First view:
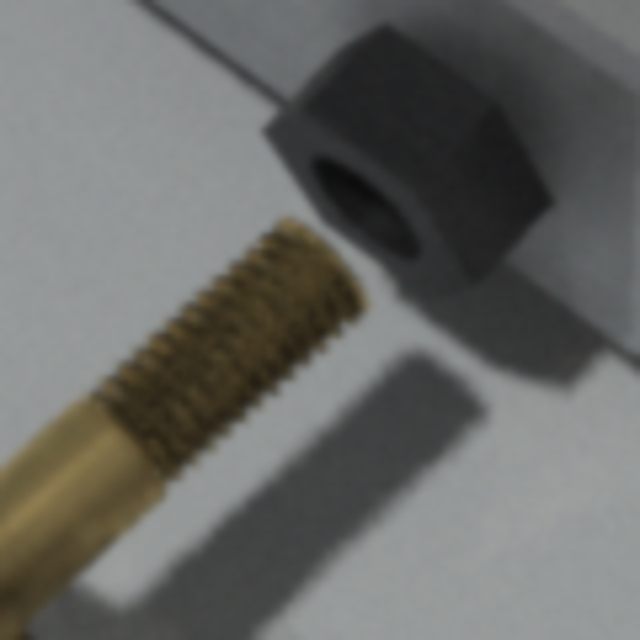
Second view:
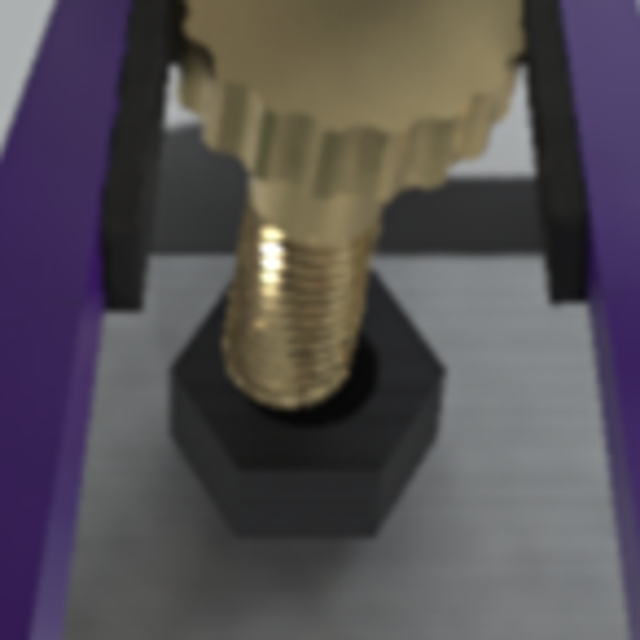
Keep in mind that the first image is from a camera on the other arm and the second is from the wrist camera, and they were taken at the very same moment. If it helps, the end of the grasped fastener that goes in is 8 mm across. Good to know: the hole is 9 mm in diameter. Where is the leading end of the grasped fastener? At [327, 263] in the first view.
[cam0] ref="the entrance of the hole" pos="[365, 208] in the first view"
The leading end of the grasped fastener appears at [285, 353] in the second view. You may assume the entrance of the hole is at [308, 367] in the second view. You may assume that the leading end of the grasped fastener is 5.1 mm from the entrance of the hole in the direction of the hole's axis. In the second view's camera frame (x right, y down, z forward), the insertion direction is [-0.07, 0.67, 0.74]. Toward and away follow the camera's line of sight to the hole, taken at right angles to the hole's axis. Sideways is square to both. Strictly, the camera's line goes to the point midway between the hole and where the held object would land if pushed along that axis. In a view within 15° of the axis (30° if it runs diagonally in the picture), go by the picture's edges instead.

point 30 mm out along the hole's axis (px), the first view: [24, 562]
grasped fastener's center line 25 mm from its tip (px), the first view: [11, 546]
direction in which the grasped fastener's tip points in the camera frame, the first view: [0.68, -0.67, 0.29]
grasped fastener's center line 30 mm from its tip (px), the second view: [345, 40]
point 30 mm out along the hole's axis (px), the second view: [327, 66]
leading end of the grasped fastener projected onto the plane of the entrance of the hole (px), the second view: [283, 399]
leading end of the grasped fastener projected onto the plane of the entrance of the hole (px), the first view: [382, 205]
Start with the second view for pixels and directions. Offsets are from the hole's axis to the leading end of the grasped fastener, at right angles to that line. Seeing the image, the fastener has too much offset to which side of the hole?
The left
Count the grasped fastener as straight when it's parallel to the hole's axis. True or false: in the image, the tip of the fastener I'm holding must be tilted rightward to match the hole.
True
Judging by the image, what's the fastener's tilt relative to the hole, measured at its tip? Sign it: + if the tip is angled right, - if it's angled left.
-4°
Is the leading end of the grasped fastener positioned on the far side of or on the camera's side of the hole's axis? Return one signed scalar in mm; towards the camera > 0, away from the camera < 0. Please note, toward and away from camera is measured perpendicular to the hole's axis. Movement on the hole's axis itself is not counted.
2.5
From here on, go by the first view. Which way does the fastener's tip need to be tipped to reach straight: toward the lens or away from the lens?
Away from the lens, by 2°.
